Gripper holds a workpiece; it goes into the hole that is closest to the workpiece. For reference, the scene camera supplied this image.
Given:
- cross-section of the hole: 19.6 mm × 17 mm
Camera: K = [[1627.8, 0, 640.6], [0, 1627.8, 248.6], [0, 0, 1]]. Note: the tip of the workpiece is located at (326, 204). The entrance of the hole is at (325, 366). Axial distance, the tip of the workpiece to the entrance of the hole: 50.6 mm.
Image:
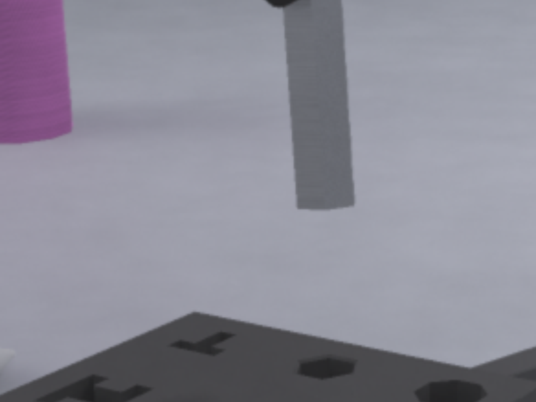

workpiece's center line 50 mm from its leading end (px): (315, 36)
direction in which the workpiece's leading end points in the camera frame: [0.02, 0.98, 0.21]
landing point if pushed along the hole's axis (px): (331, 362)
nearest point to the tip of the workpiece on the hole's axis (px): (320, 207)
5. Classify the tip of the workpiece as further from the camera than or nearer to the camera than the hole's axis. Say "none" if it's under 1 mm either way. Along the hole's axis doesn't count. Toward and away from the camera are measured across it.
further
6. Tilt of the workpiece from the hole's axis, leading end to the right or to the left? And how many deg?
right, 2°
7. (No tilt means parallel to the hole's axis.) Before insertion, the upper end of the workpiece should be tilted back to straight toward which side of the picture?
Right
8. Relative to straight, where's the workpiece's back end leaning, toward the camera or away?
It's leaning away from the camera.
